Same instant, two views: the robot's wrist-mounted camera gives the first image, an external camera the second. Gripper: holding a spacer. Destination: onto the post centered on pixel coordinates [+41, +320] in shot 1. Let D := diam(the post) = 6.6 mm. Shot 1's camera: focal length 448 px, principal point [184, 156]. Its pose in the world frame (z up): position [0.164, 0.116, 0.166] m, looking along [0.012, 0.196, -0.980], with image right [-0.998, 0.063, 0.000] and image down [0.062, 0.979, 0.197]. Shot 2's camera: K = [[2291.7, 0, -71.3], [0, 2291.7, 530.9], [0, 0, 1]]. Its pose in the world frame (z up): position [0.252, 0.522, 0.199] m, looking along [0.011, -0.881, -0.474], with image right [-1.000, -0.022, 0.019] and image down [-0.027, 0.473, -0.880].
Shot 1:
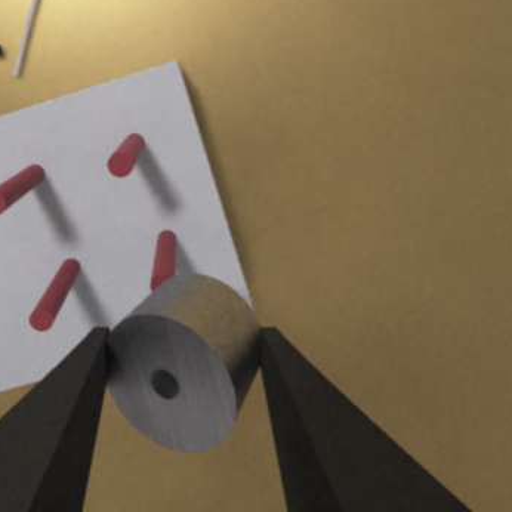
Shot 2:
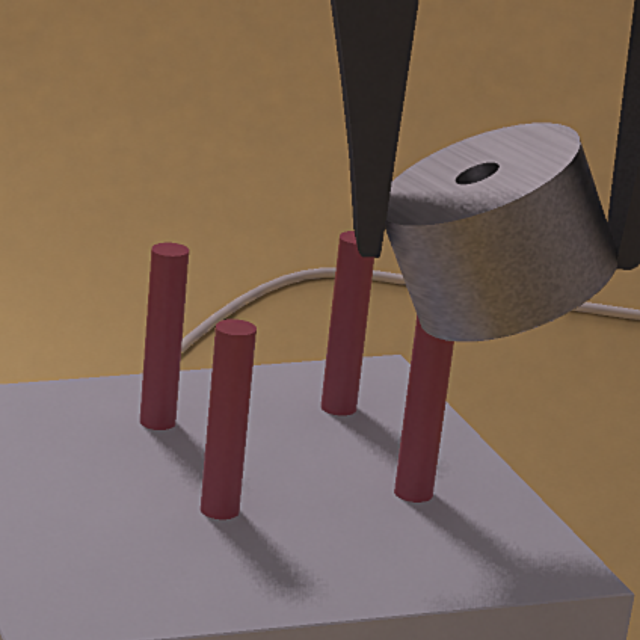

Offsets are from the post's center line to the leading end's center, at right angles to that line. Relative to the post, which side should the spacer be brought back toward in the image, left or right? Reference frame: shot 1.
Left
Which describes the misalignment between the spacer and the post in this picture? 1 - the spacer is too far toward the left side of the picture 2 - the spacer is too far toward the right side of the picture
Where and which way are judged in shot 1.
2
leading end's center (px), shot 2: [517, 289]
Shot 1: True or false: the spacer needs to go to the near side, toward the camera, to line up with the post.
False
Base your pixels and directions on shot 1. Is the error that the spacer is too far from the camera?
No
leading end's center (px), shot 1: [202, 332]
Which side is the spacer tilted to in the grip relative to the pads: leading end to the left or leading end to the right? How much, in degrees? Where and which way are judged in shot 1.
right, 25°
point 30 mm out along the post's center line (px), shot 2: [252, 148]
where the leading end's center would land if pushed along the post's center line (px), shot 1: [201, 314]
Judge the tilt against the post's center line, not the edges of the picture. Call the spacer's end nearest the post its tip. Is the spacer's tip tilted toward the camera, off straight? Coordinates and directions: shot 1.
Yes.
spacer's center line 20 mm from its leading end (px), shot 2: [478, 178]
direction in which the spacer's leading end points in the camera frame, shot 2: [0.41, 0.82, 0.41]
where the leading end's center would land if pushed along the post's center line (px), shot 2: [510, 336]
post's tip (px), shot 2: [236, 327]
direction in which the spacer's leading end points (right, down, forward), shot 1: [0.43, -0.19, 0.89]
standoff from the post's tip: 8.2 mm
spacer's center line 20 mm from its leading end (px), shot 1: [166, 381]
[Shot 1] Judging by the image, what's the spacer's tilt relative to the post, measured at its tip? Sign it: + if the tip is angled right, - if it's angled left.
24°
